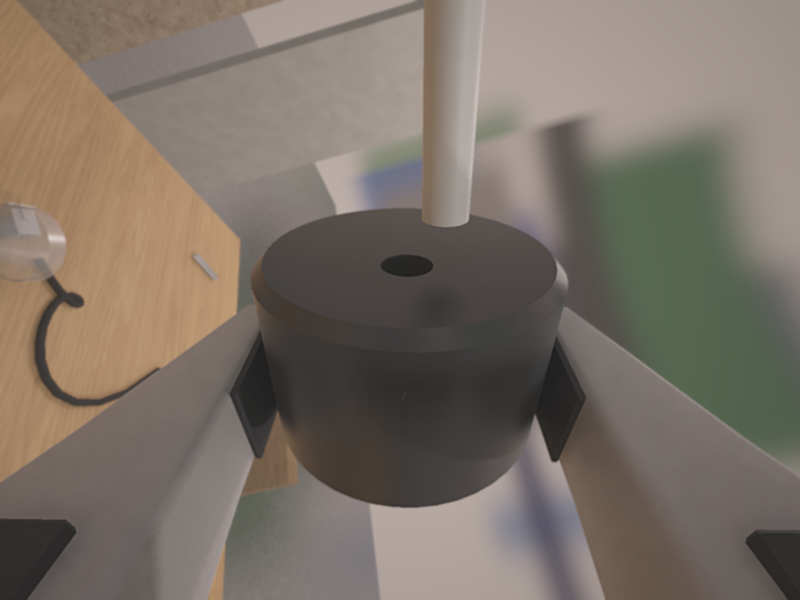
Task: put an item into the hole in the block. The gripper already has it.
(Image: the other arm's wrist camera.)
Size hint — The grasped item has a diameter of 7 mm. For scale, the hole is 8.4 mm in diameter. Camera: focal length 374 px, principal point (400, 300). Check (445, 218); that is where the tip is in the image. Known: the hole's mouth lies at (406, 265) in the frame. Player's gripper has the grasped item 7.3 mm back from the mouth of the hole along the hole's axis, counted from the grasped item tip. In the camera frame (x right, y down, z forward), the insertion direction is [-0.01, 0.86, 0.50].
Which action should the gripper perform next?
Move the item 5.6 mm to the left and 1.3 mm toward the viewer. Then slide it straight in.
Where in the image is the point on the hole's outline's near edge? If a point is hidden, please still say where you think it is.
(405, 276)
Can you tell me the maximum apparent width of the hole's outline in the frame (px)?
53 px
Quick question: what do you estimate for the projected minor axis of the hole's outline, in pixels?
22 px
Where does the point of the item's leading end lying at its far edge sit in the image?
(444, 211)
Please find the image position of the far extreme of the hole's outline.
(408, 254)
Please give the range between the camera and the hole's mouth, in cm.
6.0 cm
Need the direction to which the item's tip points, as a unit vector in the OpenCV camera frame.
[0.02, 0.85, 0.52]
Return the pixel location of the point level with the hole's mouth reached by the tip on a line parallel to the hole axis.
(442, 262)
